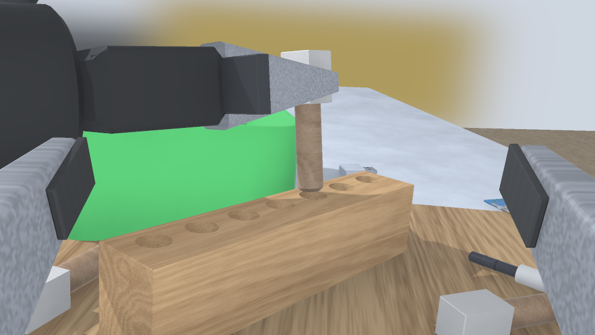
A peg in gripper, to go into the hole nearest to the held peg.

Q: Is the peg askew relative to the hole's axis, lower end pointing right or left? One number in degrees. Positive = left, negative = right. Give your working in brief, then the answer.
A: Lower end at (310, 190)
50 mm back along its center line: (307, 97)
If it were straight, that would be at (318, 98)
The difference has a component of 11.1 px left
At about 1.91 px/mm, that's 11.1 / 1.91 = 5.8 mm
Its top leans asin(5.8 / 50) = 7° that way, so its lower end points right
Answer: -7

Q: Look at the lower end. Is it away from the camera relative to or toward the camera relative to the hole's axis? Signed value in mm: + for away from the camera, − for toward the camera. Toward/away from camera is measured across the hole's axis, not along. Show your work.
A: Lower end at (310, 190), hole at (313, 195)
Gap along the axis ≈ 2.2 mm
Pushed straight in, it lands at (310, 194)
Its miss has a component of 0.6 px away from the camera
Scale that way ≈ 0.56 px/mm
Offset = 0.6 / 0.56 = 1.1 mm
Answer: 1.1

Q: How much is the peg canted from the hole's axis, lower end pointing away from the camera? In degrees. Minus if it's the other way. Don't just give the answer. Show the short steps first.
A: If it were straight, the peg would be seen about 73° from end-on
It's seen about 80° from end-on
Its top leans 80 - 73 = 7° away from the camera, so its lower end points toward the camera
Answer: -7
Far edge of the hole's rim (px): (313, 191)
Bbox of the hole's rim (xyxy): [299, 190, 327, 199]
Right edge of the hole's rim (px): (327, 196)
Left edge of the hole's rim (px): (299, 194)
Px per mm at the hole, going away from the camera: 0.6
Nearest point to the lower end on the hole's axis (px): (313, 191)
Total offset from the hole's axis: 1.8 mm
